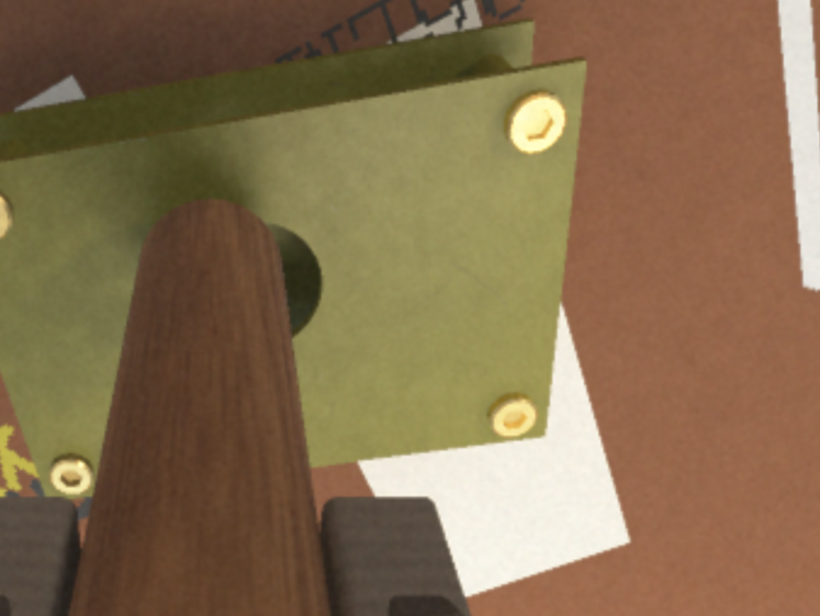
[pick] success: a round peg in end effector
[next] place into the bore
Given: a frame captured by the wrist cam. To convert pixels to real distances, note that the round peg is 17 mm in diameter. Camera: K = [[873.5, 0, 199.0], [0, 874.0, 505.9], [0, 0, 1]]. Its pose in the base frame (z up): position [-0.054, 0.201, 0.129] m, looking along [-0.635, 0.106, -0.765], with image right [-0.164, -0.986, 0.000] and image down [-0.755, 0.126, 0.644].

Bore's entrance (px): (252, 289)
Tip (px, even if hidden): (210, 265)
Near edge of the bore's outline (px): (249, 221)
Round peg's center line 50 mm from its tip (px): (203, 523)
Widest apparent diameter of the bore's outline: 140 px
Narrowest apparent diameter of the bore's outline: 128 px
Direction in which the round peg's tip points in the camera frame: [0.02, -0.61, 0.79]
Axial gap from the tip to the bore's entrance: 7.3 mm
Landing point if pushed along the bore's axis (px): (209, 240)
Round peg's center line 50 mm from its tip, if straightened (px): (216, 547)
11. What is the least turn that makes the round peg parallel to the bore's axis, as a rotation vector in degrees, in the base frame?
[1, -3, 0]
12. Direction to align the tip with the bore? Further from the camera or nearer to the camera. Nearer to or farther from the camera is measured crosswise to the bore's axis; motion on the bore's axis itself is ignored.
Further
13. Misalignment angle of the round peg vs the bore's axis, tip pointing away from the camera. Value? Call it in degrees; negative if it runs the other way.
2.8
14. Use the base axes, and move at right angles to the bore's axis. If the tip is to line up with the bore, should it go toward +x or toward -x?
-x
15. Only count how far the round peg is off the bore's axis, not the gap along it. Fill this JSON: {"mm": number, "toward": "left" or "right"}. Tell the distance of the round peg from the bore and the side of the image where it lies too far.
{"mm": 5.1, "toward": "left"}
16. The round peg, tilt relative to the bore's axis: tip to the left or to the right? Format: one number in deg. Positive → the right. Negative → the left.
0.9
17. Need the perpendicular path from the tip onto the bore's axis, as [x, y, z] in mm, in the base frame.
[-7.5, -4.5, 0.0]
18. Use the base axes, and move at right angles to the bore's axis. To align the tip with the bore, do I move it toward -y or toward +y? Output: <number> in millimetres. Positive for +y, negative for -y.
-4.5
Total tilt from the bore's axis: 3.0°
